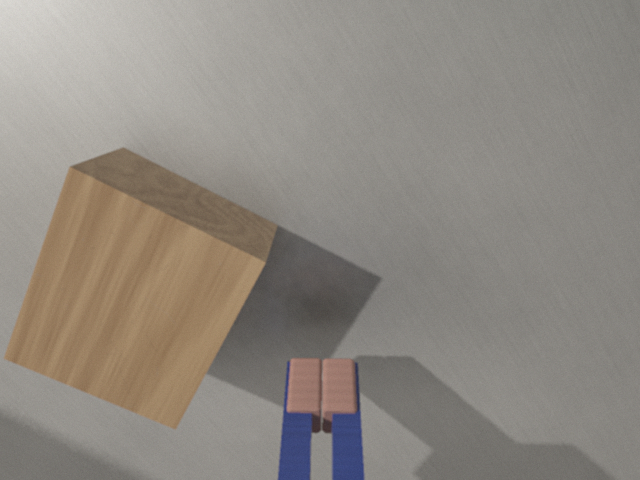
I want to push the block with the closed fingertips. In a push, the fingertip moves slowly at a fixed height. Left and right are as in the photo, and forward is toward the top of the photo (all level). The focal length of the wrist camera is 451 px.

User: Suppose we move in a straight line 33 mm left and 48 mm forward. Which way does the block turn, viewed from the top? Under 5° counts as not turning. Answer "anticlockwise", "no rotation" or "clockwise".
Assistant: anticlockwise
